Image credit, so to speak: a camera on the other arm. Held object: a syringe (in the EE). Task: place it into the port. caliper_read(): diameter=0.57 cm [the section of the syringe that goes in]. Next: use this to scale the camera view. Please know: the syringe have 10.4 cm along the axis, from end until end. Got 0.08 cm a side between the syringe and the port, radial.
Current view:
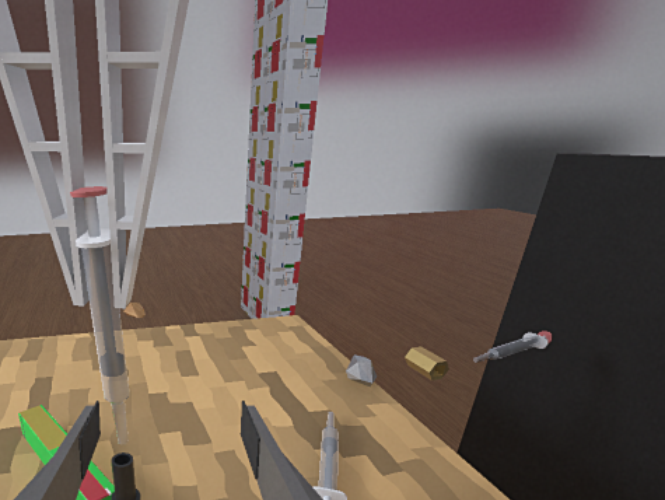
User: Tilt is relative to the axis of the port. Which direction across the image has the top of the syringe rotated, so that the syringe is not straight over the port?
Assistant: Left
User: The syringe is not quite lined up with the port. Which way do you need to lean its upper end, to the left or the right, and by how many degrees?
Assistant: To the right, 2°
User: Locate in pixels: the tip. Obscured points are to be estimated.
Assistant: [123, 441]
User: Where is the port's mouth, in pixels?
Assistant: [122, 459]
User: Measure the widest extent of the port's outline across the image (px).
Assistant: 16 px
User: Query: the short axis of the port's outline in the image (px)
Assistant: 10 px
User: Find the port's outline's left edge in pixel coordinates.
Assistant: [114, 460]
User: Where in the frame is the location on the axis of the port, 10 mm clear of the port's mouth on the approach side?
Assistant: [120, 441]
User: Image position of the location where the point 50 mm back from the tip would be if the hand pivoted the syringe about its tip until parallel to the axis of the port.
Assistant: [113, 337]
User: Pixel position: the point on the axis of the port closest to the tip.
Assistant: [120, 441]
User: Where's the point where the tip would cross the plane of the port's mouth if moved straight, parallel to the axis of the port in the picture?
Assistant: [125, 459]
